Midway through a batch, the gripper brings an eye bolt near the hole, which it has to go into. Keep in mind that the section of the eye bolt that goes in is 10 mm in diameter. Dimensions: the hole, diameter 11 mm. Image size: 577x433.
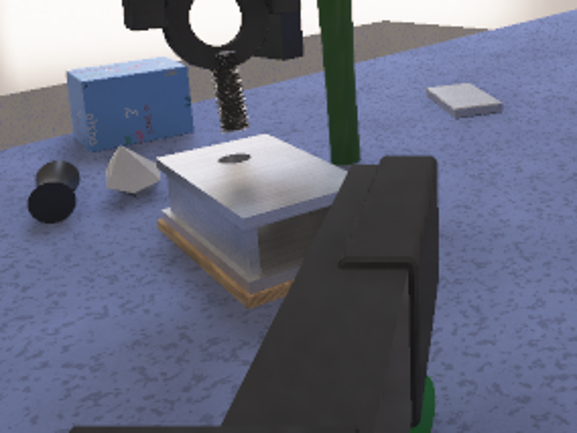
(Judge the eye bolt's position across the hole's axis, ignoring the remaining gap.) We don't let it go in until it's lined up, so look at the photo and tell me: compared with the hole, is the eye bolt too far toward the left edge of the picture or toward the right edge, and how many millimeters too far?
Toward the right edge, 1.2 mm

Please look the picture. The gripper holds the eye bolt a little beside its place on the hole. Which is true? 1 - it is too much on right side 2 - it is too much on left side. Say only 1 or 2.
1

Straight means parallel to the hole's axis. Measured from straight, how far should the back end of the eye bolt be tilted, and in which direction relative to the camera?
7°, toward the camera

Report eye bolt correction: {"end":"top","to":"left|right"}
{"end":"top","to":"right"}

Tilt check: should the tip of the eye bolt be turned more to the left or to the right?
left

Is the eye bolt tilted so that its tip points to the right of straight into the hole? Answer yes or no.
yes
